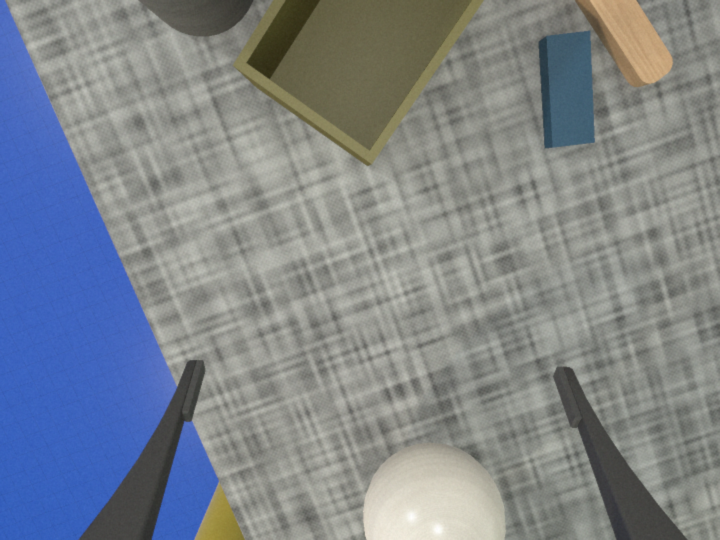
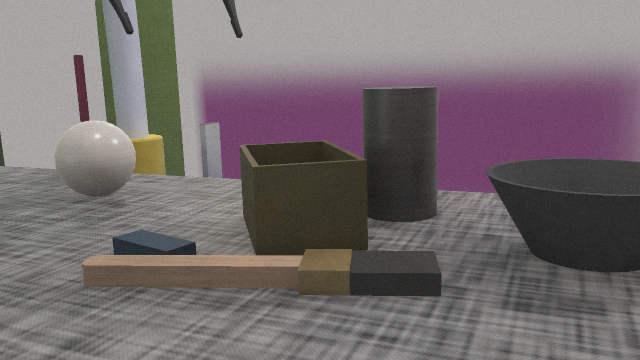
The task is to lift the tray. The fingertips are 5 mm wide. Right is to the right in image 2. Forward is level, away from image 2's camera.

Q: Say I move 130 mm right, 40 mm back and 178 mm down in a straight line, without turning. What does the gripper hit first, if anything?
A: The tray
